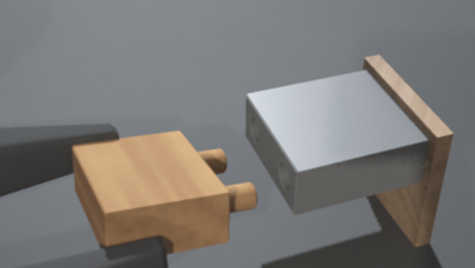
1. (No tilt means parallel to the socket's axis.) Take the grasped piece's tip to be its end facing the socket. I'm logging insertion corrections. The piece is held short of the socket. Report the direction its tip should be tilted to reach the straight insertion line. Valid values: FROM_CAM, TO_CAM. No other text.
TO_CAM
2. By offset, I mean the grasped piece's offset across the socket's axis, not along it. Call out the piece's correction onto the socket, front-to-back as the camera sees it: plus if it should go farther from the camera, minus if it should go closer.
+4.6 mm
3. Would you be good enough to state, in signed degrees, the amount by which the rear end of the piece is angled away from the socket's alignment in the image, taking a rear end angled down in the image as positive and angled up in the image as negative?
-4.1°
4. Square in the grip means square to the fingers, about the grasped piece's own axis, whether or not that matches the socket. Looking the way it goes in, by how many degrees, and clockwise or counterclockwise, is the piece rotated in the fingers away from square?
It's rotated 12.9° counterclockwise away from square.
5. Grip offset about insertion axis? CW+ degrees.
-12.9°
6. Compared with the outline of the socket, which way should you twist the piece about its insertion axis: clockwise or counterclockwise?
Twist it clockwise.
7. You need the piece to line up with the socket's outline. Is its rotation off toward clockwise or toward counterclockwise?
It's off toward counterclockwise.
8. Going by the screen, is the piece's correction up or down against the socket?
The correction is up on the screen.
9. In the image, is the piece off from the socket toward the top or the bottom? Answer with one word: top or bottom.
bottom
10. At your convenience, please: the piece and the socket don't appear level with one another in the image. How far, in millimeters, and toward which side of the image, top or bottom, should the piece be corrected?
Toward the top, 4.2 mm
